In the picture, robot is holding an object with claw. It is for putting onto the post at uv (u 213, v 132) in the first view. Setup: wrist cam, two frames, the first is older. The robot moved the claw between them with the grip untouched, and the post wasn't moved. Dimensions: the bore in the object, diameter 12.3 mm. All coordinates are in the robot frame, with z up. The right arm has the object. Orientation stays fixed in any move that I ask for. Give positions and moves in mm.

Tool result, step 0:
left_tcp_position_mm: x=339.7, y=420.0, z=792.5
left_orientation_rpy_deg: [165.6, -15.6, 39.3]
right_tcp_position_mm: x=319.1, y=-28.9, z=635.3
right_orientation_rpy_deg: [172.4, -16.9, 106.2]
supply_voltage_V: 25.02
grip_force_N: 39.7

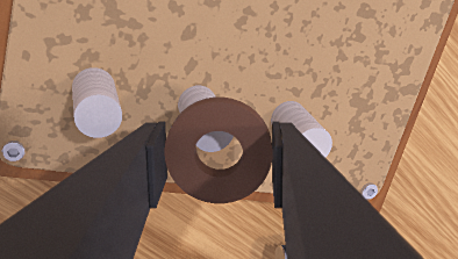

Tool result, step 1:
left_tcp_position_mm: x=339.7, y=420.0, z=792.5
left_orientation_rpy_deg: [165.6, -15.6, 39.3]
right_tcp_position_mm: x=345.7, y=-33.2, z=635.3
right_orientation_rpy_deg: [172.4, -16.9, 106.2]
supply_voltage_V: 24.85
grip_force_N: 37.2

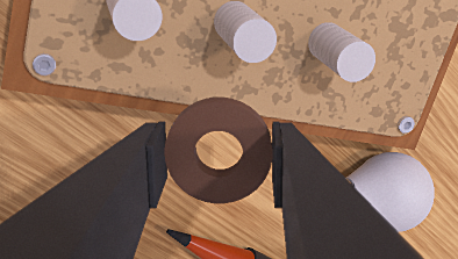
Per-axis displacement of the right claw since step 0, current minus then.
x=26.6, y=-4.3, z=0.0
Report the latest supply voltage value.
24.85 V
